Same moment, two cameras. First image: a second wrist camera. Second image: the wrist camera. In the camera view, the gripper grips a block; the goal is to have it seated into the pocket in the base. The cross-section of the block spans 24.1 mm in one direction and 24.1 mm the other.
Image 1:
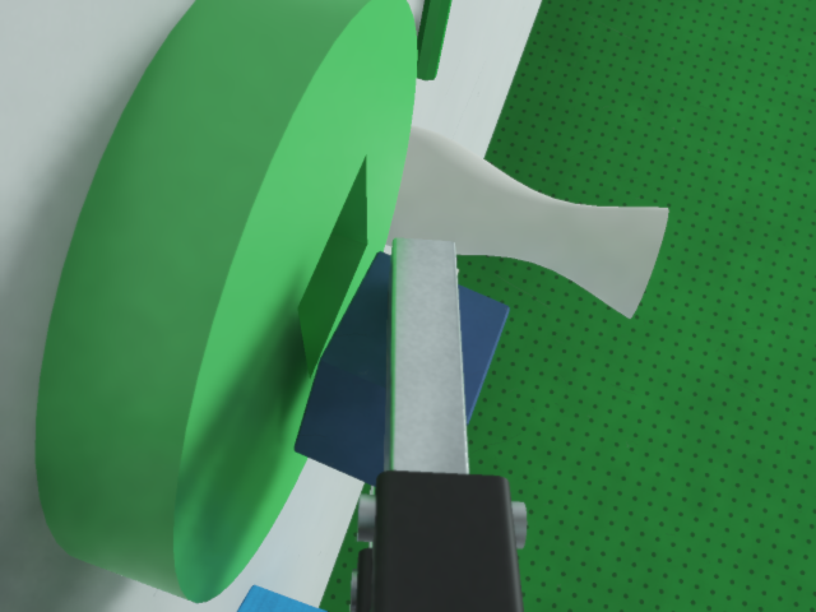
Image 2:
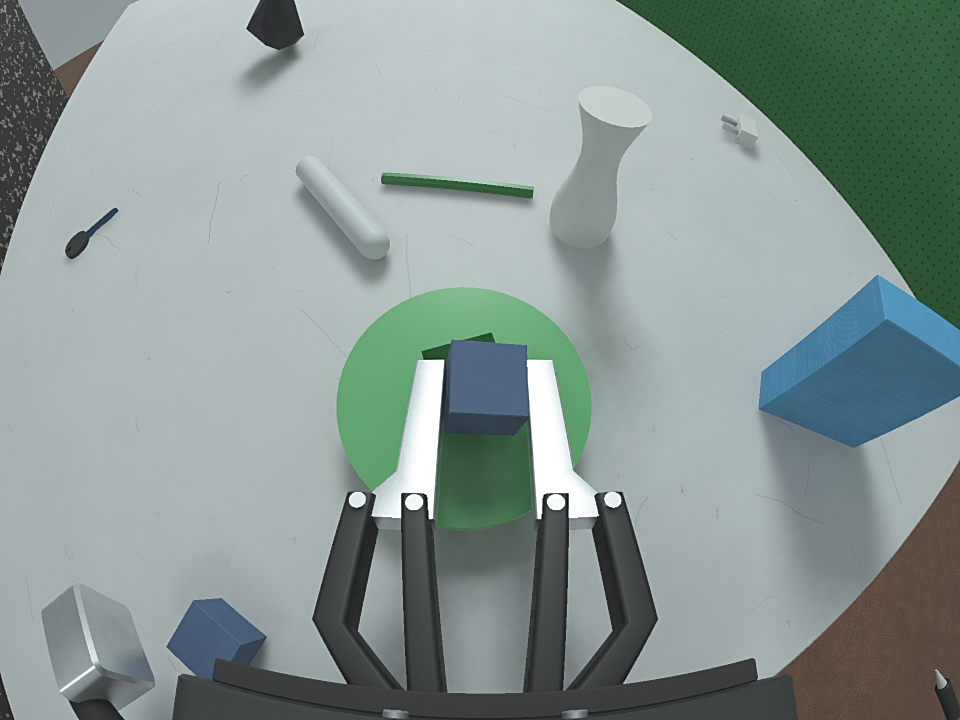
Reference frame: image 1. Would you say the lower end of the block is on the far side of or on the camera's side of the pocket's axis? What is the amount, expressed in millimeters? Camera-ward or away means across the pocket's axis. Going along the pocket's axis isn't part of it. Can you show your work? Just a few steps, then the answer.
Image 1: leading end at (334, 350), pocket at (336, 272)
Image 2: leading end at (478, 401), pocket at (467, 373)
Let g be the gap along the axis, d the offset away from image 1's camera, and s the offset downward in image 1
s ≈ 11.9 mm
In image 1 it looks 3.5 mm out along the axis: 0.98 g + 0.2 d - 0.01 s = 3.5
In image 2 it looks 4.1 mm across the axis (right is positive): 0.75 d + 0.67 s = 4.1
Solving: g = 4.7 mm, d = -5.2 mm
=> 5.2 mm to the camera's side
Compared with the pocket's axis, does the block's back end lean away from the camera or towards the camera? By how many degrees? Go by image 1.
5 degrees away
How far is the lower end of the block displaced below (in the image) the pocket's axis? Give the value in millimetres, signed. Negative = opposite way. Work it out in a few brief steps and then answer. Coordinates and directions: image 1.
Leading end at (334, 350), pocket at (336, 272)
Gap along the axis ≈ 4.7 mm
Pushed straight in, it lands at (306, 341)
Its miss has a component of 75.1 px down in the image
Scale that way ≈ 6.31 px/mm
Offset = 75.1 / 6.31 = 11.9 mm
=> 11.9
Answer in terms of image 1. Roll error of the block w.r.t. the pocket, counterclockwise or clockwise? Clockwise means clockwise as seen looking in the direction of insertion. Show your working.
Across its leading end, its midline runs from (304, 408) to (361, 299)
Matched to the pocket, that would run from (302, 418) to (365, 287)
So it's rolled about 18° clockwise
=> Clockwise
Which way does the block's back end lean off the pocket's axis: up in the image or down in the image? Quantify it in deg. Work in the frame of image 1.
5 degrees down
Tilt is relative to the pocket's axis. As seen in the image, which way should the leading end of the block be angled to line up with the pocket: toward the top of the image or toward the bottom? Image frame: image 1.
bottom
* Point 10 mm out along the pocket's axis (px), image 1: (395, 291)
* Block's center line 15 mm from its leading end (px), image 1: (423, 389)
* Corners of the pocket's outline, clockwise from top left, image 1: (366, 154), (367, 244), (309, 380), (297, 307)
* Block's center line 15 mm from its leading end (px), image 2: (486, 385)
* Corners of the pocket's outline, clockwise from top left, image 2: (421, 351), (491, 332), (515, 397), (441, 419)
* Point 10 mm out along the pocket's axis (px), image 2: (467, 362)
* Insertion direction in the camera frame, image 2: [-0.04, 0.42, 0.90]
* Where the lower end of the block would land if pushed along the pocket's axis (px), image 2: (478, 405)
